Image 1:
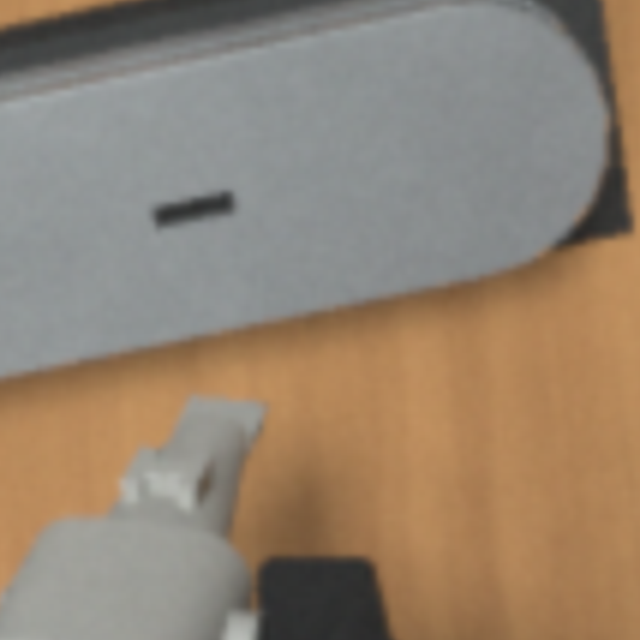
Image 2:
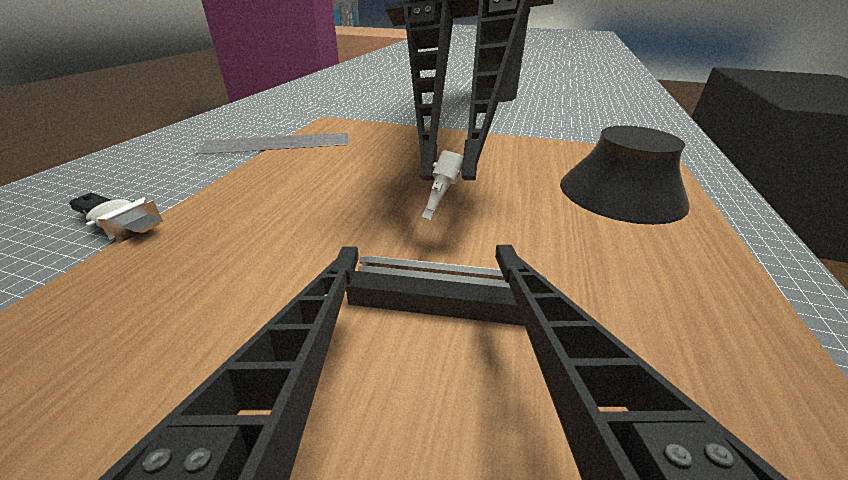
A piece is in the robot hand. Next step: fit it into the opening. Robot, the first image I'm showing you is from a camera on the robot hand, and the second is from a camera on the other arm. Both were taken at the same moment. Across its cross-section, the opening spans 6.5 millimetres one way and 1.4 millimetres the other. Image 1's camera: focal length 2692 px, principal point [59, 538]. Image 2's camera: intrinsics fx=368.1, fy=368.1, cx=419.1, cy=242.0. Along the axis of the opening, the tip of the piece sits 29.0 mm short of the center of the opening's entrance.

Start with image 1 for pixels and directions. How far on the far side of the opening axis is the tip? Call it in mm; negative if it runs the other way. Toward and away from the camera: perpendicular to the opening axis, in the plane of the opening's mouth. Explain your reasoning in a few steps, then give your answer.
Image 1: tip at [229, 404], opening at [194, 210]
Image 2: tip at [426, 218], opening at [419, 263]
Let g be the gap along the axis, d the offset away from image 1's camera, and s the offset to the right in image 1
s ≈ 0.5 mm
In image 1 it looks 15.1 mm out along the axis: 0.31 g + 0.95 d = 15.1
In image 2 it looks 28.0 mm out along the axis: 0.99 g - 0.12 d - 0.02 s = 28.0
Solving: g = 29.1 mm, d = 6.4 mm
Answer: 6.4
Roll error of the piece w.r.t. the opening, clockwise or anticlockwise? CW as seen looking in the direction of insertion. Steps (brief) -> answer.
Across its tip, its midline runs from [191, 400] to [268, 408]
Matched to the opening, that would run from [192, 408] to [267, 401]
So it's rolled about 12° clockwise
Answer: clockwise
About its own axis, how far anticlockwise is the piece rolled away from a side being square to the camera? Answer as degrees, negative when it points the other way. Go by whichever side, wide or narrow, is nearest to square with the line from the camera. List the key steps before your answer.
Across its tip, its midline runs from [191, 400] to [268, 408]
Square to the camera, that would run from [194, 387] to [265, 422]
So it's rolled about 23° anticlockwise
Answer: 23
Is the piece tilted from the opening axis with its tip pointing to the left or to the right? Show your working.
Tip at [229, 404]
30 mm back along its center line: [133, 601]
If it were straight, that would be at [255, 572]
The difference has a component of 125.2 px to the left
At about 14.93 px/mm, that's 125.2 / 14.93 = 8.4 mm
Its rear end leans asin(8.4 / 30) = 16° that way, so its tip points to the right
Answer: right
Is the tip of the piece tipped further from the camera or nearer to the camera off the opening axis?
nearer
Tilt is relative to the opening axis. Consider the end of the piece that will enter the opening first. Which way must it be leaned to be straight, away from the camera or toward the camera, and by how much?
Away from the camera, 3°
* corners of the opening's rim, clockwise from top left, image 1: [155, 210], [230, 194], [233, 209], [158, 225]
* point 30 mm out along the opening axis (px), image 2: [425, 214]
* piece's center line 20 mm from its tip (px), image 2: [438, 190]
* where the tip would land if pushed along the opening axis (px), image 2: [420, 265]
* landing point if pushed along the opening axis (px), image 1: [210, 279]
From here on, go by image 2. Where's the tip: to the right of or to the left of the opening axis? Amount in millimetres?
0.6 mm right
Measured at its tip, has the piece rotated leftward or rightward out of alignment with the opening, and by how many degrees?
Leftward, 16°
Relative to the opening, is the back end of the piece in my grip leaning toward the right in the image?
Yes
